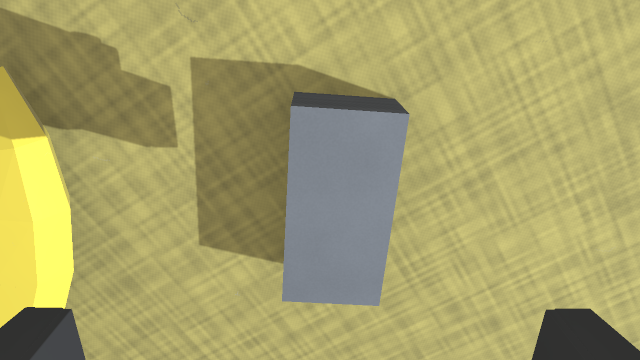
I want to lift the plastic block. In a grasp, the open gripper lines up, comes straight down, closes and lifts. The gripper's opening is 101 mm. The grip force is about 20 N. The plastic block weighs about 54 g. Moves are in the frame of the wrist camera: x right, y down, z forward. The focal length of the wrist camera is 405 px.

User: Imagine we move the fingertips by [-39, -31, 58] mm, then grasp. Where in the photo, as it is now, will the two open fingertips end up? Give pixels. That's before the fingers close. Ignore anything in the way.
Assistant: [68, 193] and [345, 195]

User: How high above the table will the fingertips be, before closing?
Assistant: 7 mm

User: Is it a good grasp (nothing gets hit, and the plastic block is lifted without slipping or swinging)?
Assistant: No.
